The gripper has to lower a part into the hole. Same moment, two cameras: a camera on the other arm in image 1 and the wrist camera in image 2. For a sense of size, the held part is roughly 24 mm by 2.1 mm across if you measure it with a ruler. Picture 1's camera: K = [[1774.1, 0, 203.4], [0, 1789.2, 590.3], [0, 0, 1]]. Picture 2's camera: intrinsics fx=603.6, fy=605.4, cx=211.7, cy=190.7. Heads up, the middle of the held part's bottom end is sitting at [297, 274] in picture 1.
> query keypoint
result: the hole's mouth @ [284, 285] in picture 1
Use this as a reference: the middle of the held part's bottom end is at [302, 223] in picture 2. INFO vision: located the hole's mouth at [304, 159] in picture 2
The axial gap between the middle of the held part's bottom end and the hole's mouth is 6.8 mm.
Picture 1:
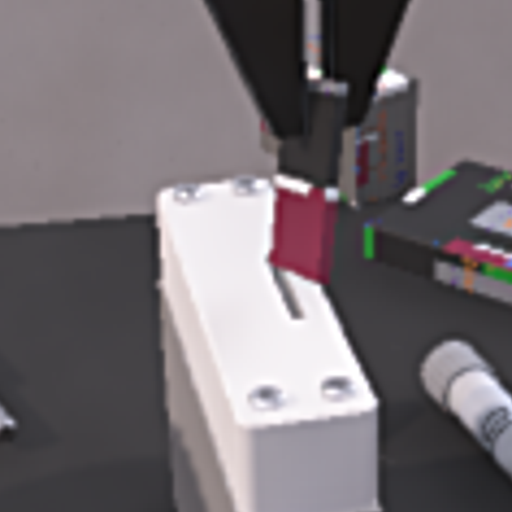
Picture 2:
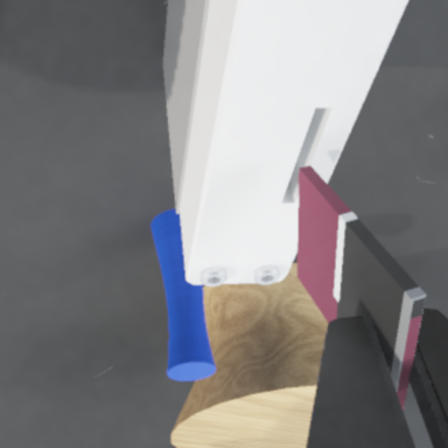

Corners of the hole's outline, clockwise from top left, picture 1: [262, 255], [277, 253], [306, 318], [291, 320]
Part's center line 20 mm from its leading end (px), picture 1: [308, 154]
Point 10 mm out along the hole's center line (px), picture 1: [283, 234]
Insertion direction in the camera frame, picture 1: [0.05, 0.79, 0.61]
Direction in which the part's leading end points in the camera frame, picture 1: [-0.08, 0.95, 0.30]
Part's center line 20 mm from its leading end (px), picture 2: [361, 300]
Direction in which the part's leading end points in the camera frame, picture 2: [-0.32, -0.53, 0.78]
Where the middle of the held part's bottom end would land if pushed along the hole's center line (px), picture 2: [295, 192]
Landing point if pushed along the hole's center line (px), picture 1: [298, 309]
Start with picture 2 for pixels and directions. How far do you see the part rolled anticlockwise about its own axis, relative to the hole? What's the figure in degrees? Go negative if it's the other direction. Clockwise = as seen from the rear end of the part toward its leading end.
+7
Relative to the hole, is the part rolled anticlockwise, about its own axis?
Yes
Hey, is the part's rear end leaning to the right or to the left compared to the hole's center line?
Right
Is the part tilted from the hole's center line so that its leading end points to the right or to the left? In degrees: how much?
Left, 17°
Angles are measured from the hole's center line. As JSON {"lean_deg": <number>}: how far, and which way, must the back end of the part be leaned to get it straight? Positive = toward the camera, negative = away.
{"lean_deg": -14}
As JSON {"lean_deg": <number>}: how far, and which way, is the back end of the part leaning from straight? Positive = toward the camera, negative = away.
{"lean_deg": 14}
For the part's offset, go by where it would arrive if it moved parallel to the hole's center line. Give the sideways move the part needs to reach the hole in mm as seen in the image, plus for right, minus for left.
+2.9 mm
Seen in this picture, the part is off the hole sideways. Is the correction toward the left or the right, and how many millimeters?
Toward the right, 2.9 mm
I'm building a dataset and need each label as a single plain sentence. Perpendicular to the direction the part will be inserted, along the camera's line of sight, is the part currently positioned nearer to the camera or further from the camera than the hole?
It is positioned further from the camera.
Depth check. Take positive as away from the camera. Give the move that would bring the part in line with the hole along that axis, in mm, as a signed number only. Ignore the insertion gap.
-8.6
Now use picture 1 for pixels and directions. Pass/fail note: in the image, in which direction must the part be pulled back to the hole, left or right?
Left
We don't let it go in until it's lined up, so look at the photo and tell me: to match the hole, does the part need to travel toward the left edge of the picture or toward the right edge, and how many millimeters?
Toward the left edge, 2.4 mm
